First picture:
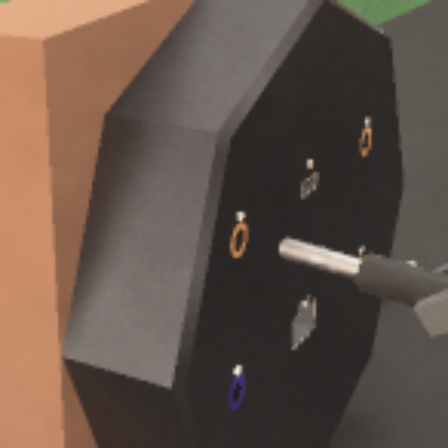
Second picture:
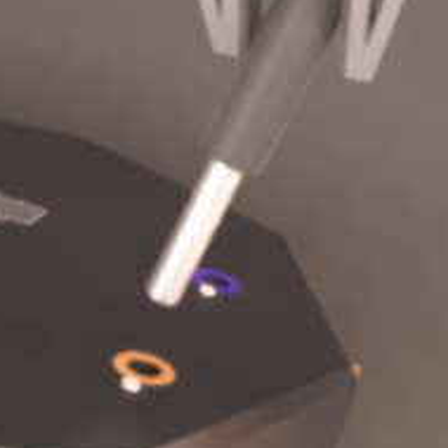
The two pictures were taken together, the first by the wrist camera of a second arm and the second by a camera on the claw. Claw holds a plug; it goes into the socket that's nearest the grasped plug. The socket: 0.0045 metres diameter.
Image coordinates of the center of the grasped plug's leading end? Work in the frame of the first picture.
x=282, y=246

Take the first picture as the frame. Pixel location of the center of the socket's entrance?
x=239, y=240

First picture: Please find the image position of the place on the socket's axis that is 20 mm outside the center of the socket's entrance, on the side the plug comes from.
x=336, y=260

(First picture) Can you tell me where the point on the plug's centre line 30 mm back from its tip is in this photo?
x=428, y=290

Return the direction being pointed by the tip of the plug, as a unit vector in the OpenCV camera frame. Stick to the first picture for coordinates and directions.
[-0.71, -0.23, 0.67]

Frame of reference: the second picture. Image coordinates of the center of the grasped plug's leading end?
x=160, y=298

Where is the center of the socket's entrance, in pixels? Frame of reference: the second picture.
x=144, y=368

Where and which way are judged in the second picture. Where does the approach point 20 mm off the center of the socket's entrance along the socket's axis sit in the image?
x=189, y=207

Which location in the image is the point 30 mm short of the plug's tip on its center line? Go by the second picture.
x=282, y=57

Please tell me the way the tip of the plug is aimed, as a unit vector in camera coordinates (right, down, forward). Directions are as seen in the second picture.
[-0.43, 0.82, 0.38]

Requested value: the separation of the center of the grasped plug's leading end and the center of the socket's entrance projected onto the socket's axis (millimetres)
9.0 mm

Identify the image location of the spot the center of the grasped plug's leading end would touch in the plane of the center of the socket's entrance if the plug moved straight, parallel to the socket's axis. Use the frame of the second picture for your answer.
x=140, y=368

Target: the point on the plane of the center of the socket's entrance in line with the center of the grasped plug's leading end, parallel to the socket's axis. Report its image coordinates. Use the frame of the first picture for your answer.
x=239, y=238

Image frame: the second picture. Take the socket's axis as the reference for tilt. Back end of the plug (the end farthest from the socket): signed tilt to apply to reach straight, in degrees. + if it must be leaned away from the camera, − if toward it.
2.0°

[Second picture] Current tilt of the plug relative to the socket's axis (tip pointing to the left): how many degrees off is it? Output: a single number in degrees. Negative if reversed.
+10.3

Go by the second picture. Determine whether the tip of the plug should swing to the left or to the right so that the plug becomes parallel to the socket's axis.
Right

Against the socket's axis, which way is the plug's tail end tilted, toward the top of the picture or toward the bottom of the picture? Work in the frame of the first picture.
Down

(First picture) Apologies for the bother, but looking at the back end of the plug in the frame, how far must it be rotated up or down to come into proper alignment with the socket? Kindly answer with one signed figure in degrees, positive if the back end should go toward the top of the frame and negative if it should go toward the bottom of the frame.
+4.5°
